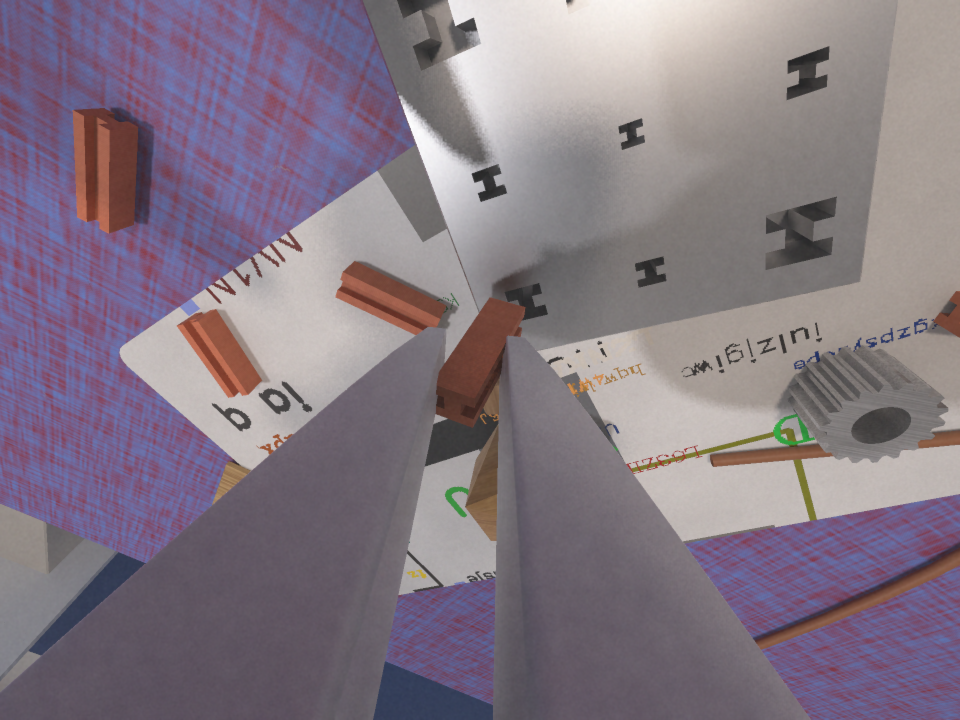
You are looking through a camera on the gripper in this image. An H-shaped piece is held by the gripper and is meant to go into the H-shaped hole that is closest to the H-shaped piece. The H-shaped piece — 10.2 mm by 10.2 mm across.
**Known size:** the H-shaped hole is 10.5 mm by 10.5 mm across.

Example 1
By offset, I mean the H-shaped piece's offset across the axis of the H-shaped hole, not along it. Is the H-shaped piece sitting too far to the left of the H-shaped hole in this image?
Yes
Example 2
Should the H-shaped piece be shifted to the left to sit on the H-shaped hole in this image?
No
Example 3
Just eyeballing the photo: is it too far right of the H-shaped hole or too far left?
It's too far left.
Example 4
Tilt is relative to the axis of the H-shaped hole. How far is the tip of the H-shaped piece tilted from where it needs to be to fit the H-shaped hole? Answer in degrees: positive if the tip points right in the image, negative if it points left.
+13.9°
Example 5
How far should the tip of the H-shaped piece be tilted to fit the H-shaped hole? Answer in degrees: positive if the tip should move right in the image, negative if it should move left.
-13.9°
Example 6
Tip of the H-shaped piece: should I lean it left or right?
Left.
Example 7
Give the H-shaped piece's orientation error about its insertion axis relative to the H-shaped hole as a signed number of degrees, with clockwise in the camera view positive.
24.8°
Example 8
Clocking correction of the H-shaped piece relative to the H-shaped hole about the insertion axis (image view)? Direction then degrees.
CCW 24.8 deg
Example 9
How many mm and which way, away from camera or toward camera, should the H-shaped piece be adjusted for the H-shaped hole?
0.6 mm away from the camera.
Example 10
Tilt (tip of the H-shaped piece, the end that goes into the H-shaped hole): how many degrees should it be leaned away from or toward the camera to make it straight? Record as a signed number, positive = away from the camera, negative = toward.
10.3°
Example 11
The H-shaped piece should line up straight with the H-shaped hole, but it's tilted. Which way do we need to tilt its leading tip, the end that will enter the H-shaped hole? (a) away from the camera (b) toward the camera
a
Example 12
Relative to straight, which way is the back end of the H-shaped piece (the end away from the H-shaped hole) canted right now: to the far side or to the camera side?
Far side
